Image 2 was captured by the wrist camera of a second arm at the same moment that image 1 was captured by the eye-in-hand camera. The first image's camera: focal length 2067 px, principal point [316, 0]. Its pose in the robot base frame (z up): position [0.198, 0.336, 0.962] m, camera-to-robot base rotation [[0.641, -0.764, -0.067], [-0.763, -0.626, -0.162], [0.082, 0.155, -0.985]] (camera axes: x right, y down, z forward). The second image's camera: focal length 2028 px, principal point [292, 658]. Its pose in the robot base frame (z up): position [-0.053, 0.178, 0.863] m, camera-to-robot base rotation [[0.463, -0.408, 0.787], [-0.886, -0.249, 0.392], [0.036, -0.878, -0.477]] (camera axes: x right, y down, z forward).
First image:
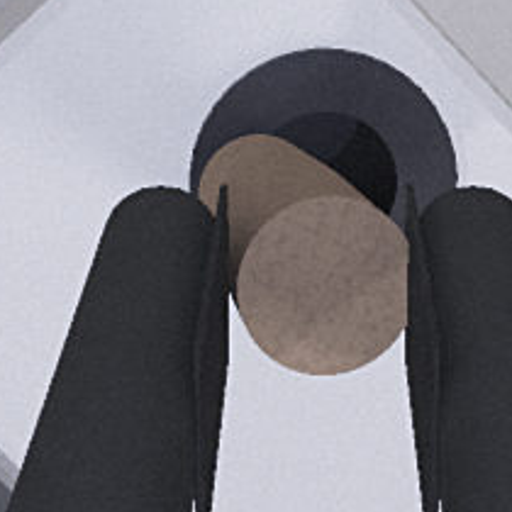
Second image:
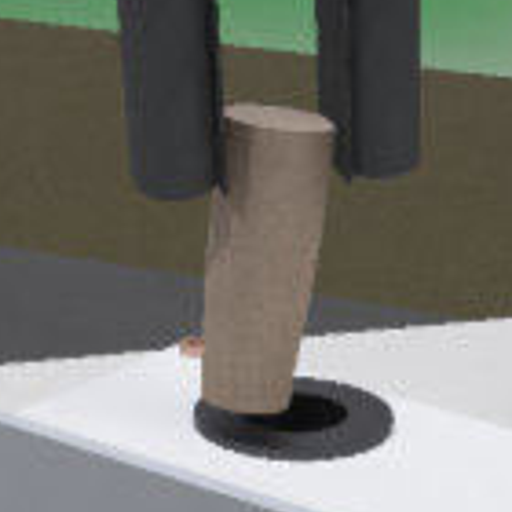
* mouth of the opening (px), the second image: [293, 411]
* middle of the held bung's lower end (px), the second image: [244, 398]
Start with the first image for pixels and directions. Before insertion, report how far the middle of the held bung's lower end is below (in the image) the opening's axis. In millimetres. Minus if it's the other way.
+0.3
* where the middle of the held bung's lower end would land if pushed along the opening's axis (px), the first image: [256, 187]
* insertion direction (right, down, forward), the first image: [-0.08, -0.15, 0.98]
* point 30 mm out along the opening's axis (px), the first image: [354, 269]
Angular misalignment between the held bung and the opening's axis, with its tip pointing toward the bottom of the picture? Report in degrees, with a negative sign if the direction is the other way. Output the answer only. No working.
+2.2
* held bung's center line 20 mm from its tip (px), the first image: [292, 239]
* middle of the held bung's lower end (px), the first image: [257, 193]
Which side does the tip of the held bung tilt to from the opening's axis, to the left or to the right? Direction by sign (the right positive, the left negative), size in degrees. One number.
-5.9
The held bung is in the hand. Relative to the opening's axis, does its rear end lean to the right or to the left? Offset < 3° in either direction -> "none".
right
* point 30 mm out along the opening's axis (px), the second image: [302, 187]
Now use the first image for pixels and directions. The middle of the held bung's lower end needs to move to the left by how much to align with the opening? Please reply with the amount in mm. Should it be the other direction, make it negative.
-6.7
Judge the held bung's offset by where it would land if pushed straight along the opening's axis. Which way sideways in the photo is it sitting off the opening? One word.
left
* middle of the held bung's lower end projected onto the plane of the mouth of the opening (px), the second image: [244, 415]
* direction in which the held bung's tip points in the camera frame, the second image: [-0.13, 0.90, 0.42]
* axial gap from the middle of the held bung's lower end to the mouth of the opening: 2.3 mm
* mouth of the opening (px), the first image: [324, 183]
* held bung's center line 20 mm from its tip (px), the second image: [262, 248]
